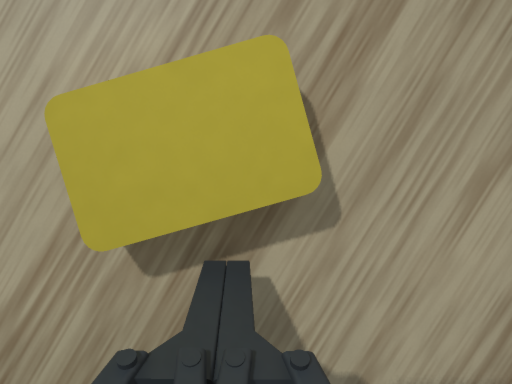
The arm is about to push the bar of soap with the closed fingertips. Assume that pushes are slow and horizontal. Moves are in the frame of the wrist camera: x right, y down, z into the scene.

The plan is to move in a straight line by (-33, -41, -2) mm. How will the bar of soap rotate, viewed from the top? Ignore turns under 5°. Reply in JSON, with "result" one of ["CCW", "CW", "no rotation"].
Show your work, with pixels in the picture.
The push goes from (227, 278) to (129, 159).
In the picture, it goes mostly up.
The center of mass is at (190, 147).
The push's line passes left of the center of mass.
Pushing up, left of the center of mass, turns it clockwise.
Answer: {"result": "CW"}

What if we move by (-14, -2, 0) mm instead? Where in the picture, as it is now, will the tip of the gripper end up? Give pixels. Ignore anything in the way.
(187, 272)

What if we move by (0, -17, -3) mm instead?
(226, 228)

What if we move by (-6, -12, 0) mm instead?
(210, 244)

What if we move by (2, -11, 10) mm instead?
(236, 243)
